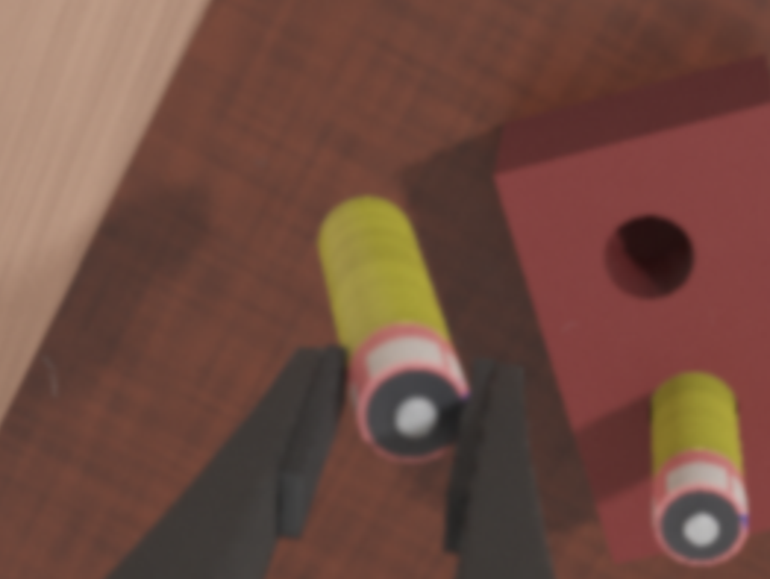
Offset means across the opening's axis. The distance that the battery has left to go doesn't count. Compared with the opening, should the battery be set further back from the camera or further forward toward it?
Further back
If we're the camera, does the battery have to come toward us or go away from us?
away from us
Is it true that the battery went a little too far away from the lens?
No
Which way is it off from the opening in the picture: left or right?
Left
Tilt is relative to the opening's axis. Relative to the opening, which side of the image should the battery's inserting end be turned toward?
Right
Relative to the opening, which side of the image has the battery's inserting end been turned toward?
Left
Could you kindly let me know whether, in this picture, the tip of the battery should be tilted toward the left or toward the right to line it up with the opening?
The tip should be tilted toward the right.
